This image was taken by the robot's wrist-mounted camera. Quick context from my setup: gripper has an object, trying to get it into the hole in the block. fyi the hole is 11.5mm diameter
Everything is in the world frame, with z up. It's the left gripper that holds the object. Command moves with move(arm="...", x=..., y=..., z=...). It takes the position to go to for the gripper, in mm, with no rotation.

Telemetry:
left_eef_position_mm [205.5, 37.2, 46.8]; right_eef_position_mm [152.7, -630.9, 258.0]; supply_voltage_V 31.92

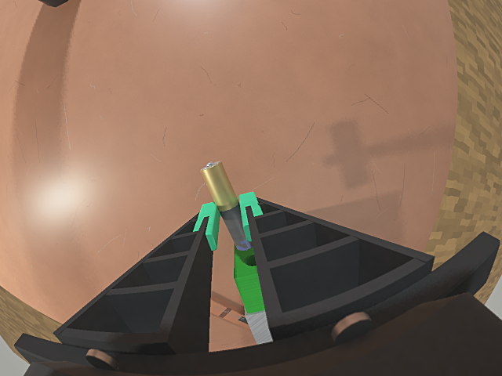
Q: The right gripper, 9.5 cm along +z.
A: move(arm="right", x=152.7, y=-630.9, z=353.0)
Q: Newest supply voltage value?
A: 31.92 V
